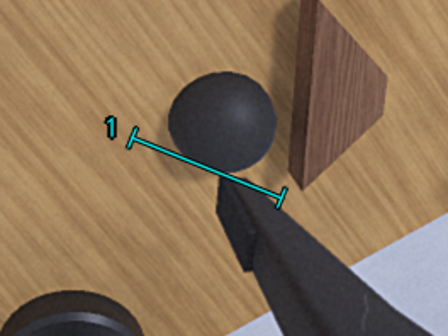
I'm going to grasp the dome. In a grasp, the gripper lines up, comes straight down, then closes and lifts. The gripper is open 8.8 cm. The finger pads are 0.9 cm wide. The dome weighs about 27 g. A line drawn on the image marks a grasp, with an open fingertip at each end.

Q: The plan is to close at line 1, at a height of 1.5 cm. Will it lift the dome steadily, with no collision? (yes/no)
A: no
